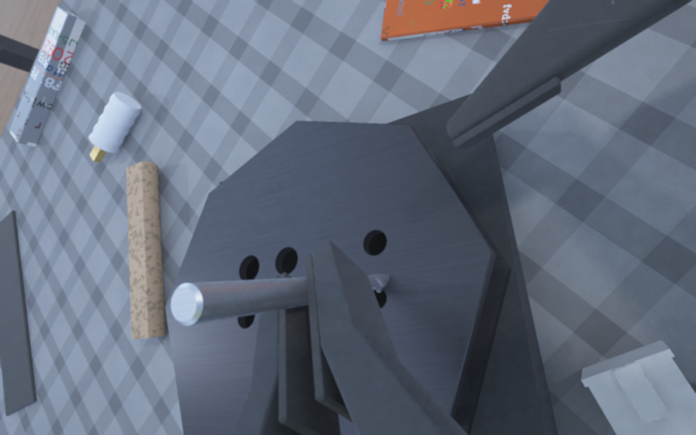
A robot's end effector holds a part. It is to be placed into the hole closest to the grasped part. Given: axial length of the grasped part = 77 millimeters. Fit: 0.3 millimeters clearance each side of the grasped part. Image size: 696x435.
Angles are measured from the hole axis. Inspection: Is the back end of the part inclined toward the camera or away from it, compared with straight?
The back end is inclined 12° toward the camera.

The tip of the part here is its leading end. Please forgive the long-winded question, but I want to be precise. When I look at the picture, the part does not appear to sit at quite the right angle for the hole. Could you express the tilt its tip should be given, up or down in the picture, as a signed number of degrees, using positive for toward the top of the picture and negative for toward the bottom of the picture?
-9°

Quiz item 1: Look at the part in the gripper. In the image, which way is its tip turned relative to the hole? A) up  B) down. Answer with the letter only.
A

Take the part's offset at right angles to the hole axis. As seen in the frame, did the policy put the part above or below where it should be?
Above
